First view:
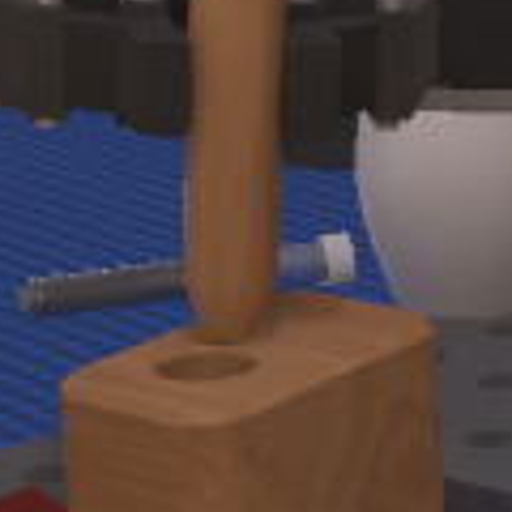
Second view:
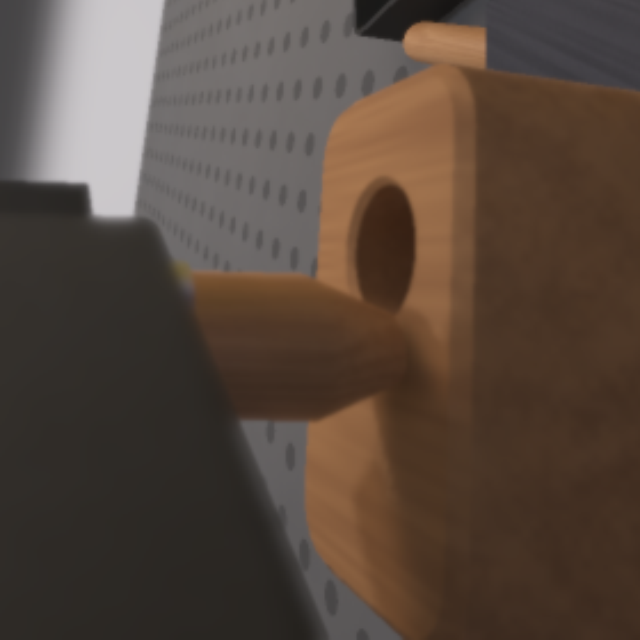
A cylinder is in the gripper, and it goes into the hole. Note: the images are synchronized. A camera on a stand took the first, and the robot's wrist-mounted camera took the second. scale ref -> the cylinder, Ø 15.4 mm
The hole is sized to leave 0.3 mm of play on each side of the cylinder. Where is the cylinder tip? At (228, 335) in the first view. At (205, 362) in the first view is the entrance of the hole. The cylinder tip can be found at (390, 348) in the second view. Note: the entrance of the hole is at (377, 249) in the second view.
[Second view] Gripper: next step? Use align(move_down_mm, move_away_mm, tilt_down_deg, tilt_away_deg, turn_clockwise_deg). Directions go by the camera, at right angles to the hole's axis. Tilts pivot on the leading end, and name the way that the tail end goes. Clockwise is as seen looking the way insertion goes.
align(-10.7, 5.4, -7, -1, 0)
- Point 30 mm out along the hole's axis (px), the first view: (192, 178)
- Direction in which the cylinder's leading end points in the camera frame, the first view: [-0.03, 0.99, 0.13]
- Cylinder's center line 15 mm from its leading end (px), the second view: (253, 344)
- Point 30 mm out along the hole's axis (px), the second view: (127, 212)
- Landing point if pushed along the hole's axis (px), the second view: (395, 348)
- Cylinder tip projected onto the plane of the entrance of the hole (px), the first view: (228, 338)

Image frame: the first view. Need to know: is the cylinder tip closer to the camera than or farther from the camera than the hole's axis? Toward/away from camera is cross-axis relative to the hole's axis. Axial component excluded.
Farther

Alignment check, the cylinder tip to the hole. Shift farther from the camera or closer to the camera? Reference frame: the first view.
Closer
